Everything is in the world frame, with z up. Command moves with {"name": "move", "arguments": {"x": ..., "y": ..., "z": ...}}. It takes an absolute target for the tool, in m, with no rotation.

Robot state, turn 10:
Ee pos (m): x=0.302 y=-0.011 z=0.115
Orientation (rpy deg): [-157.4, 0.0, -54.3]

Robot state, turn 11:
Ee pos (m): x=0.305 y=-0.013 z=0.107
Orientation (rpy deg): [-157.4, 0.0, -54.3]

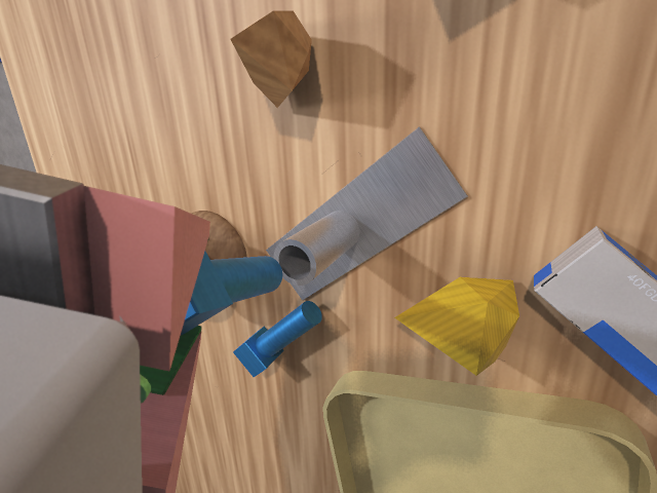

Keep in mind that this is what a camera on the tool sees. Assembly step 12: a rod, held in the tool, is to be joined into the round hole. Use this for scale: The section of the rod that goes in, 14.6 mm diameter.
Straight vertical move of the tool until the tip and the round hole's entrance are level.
{"name": "move", "arguments": {"x": 0.305, "y": -0.013, "z": 0.095}}
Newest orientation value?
[-157.4, 0.0, -54.3]
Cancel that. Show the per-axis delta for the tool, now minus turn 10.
x=0.003 y=-0.002 z=-0.008
